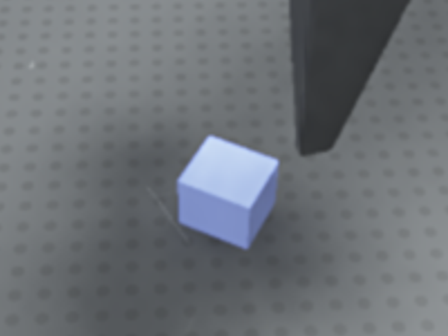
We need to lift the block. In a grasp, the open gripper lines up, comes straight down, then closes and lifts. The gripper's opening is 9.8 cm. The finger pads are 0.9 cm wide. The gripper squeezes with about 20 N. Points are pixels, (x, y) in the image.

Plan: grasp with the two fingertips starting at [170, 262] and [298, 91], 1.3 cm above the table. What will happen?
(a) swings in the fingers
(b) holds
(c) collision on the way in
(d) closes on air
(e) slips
b
